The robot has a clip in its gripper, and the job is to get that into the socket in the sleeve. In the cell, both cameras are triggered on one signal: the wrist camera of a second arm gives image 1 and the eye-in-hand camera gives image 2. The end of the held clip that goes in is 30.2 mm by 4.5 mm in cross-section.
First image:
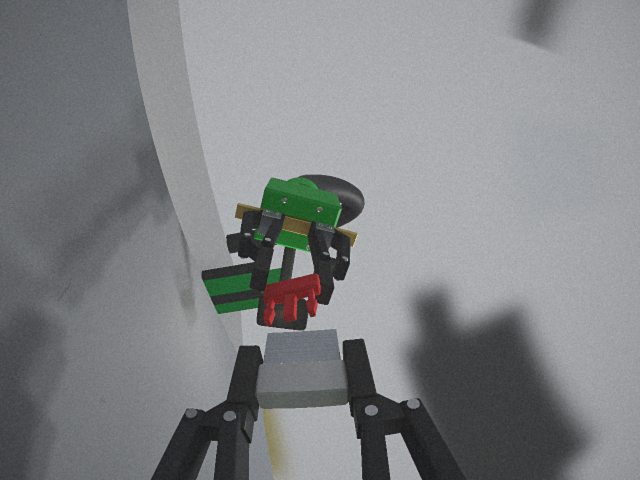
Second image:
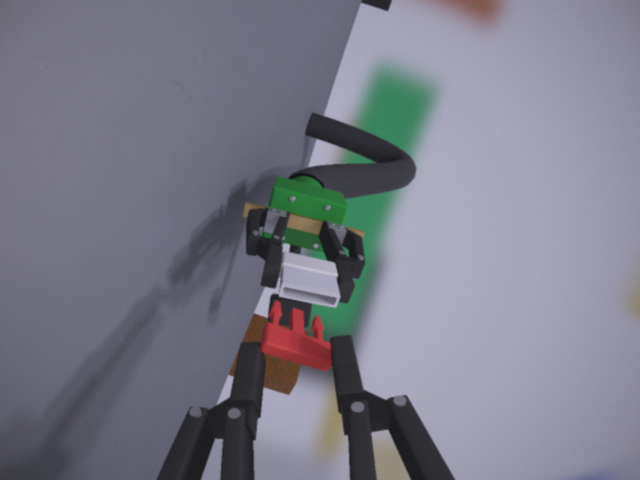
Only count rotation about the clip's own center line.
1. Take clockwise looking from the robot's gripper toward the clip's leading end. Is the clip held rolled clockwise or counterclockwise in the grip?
Clockwise
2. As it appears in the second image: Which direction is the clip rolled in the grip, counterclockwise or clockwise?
Clockwise
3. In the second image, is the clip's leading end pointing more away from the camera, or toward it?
Away
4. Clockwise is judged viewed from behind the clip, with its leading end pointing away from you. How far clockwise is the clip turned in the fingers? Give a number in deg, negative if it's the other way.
30.4
